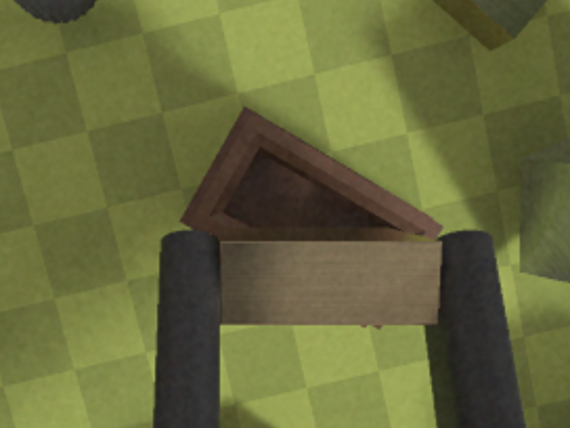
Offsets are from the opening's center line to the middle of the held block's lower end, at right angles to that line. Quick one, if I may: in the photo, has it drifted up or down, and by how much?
Down, 5.6 mm

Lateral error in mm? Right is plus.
-2.5 mm

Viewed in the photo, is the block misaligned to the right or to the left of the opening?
Left

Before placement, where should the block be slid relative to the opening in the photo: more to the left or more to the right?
It should be slid more to the right.

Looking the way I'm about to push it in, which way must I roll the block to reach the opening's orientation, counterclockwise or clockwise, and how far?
Clockwise, 30°.

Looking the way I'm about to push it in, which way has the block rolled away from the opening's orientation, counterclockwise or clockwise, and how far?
Counterclockwise, 30°.
